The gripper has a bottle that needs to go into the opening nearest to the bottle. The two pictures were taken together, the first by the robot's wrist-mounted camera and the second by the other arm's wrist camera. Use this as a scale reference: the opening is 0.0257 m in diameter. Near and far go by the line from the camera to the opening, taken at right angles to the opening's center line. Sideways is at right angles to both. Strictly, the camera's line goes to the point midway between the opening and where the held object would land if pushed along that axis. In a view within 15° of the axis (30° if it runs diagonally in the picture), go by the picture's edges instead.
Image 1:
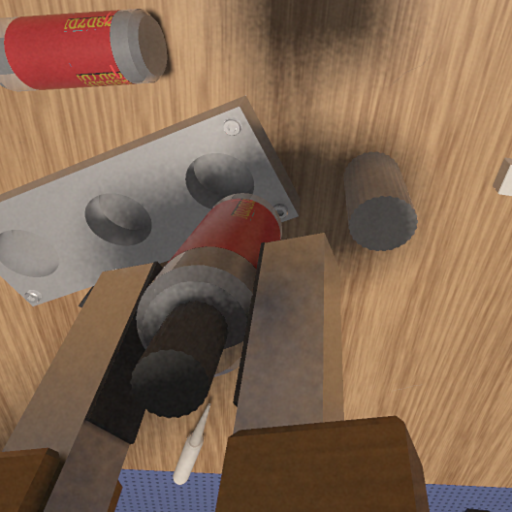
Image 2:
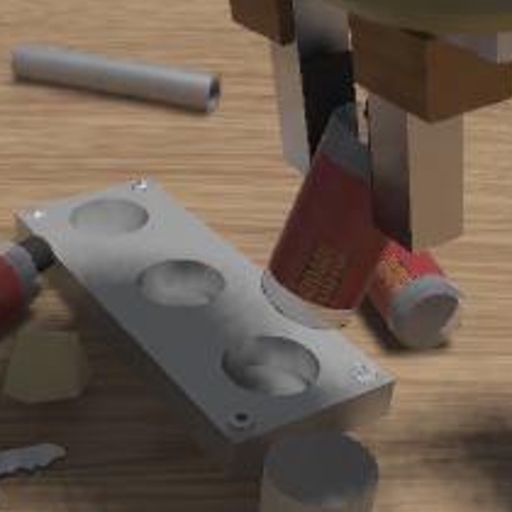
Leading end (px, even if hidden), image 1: (245, 227)
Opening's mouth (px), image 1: (220, 183)
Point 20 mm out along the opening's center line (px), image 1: (204, 216)
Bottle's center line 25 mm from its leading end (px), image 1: (225, 267)
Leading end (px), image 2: (303, 304)
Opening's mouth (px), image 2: (271, 364)
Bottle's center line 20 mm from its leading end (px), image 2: (337, 232)
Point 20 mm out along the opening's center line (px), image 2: (277, 299)
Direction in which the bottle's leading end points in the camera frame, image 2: [-0.33, 0.74, 0.59]
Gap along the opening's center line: 28.3 mm
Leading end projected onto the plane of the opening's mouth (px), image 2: (292, 400)
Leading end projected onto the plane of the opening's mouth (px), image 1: (259, 178)

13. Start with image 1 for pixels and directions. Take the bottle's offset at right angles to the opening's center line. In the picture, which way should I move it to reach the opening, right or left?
left

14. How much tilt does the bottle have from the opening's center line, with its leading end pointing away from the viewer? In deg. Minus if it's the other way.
16

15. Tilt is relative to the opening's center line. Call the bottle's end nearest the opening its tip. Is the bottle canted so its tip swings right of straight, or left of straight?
Right

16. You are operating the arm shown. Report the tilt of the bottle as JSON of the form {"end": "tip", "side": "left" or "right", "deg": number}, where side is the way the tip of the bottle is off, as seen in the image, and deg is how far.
{"end": "tip", "side": "right", "deg": 5}

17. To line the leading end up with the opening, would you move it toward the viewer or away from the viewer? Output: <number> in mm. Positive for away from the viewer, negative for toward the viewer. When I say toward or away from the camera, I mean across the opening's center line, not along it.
7.7

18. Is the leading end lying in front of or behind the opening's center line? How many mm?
7.7 mm in front
